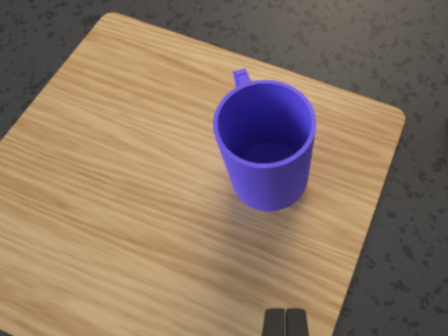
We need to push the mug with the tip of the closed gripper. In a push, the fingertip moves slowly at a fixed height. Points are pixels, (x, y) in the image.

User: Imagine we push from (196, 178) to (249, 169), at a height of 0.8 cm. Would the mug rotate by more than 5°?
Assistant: No.
